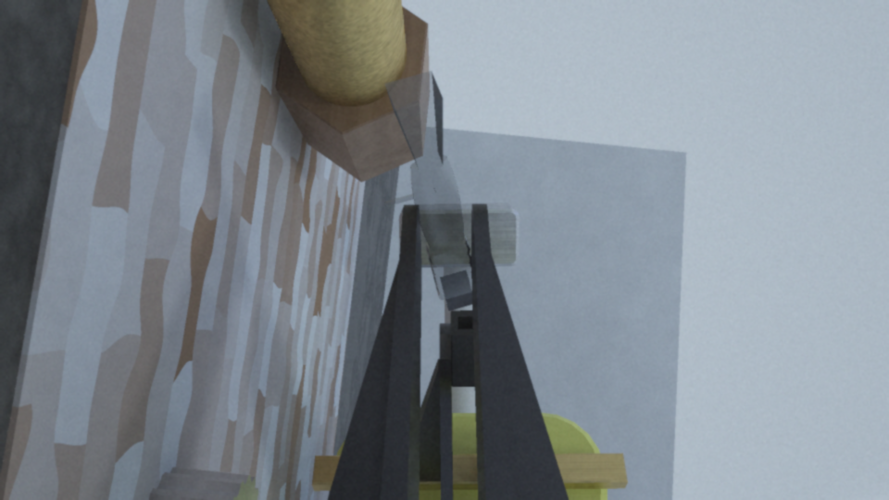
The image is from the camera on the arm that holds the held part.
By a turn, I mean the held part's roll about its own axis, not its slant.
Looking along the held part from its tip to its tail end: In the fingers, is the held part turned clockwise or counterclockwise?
Clockwise
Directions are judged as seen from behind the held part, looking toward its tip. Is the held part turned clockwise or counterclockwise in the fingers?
Counterclockwise
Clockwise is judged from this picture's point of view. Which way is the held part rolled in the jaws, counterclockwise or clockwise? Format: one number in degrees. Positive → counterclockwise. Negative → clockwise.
+14
